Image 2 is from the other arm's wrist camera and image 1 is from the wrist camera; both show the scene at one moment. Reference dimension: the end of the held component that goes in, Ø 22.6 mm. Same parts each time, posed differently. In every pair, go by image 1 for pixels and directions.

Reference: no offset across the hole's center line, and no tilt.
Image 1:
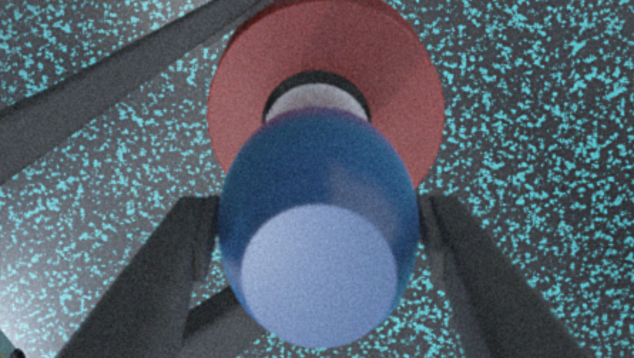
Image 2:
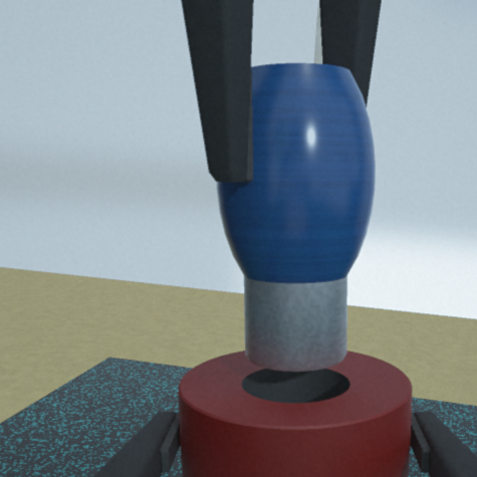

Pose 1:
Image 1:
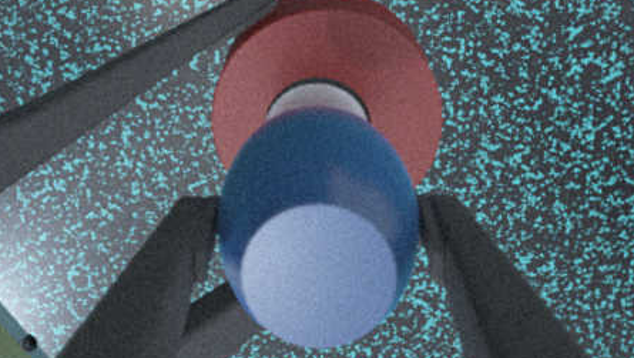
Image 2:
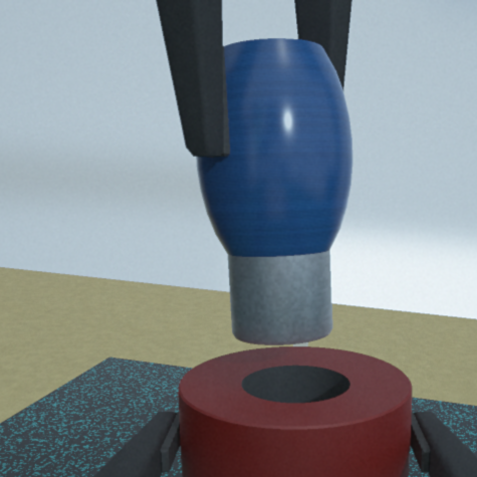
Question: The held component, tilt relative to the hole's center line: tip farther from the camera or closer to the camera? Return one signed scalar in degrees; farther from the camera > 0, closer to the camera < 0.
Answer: 3
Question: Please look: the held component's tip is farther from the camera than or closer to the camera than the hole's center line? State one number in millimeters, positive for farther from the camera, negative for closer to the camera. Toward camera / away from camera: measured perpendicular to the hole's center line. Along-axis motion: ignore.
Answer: -3
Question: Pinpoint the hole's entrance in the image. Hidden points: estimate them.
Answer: (317, 128)
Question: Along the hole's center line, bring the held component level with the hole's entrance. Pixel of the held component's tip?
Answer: (316, 114)

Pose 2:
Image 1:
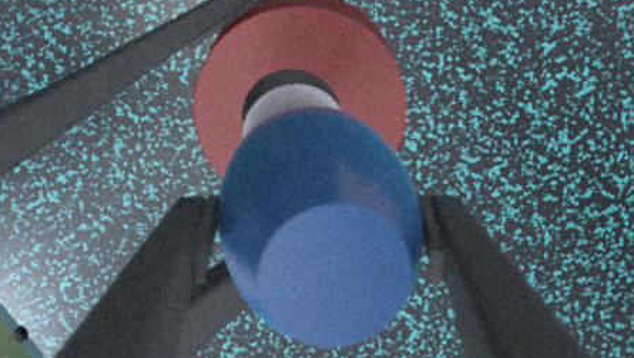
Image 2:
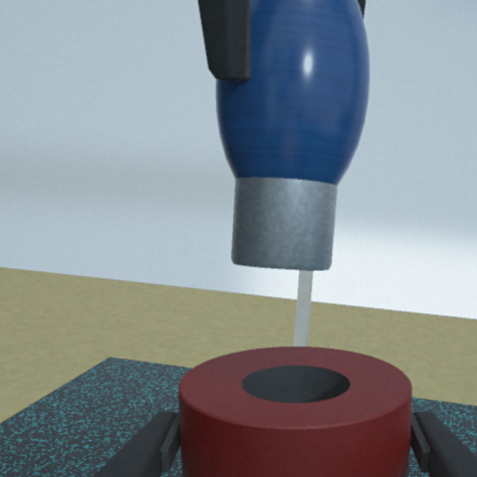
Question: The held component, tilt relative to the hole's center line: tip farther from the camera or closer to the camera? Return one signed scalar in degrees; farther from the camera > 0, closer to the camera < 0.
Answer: 1
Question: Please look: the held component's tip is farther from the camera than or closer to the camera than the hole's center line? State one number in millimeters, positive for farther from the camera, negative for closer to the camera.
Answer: -5
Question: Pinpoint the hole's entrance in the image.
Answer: (291, 116)
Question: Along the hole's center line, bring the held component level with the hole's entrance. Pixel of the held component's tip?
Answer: (296, 97)

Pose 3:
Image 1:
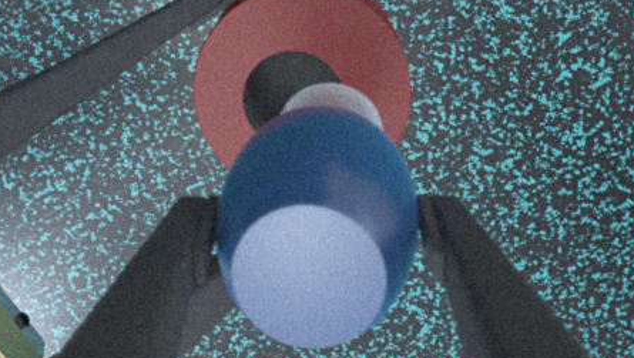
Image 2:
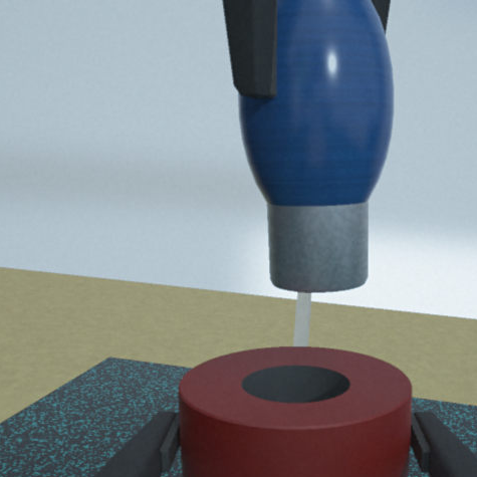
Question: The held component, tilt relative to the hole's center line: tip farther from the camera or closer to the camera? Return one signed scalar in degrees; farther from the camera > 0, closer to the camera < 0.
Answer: 0
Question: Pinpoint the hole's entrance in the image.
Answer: (292, 100)
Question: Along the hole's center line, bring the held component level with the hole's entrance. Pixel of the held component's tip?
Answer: (330, 101)
